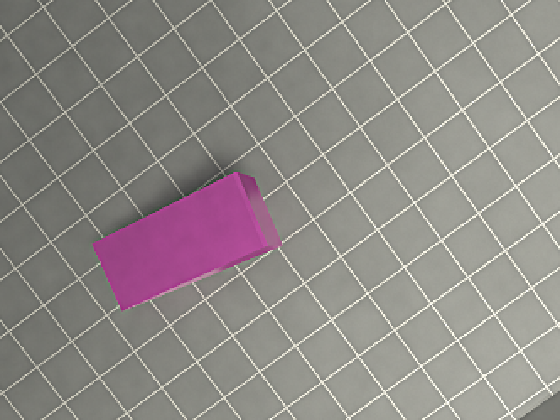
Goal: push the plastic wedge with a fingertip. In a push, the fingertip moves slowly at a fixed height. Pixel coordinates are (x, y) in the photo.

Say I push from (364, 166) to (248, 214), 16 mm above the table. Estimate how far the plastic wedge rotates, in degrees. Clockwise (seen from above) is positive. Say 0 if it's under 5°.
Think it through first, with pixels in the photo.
In the photo, it goes mostly left.
The center of mass is at (202, 235). Projected to the push's height, it's at (196, 235).
The push's line passes through the center of mass.
Pushing left, through the center of mass, slides it with almost no turn.
Answer: 0
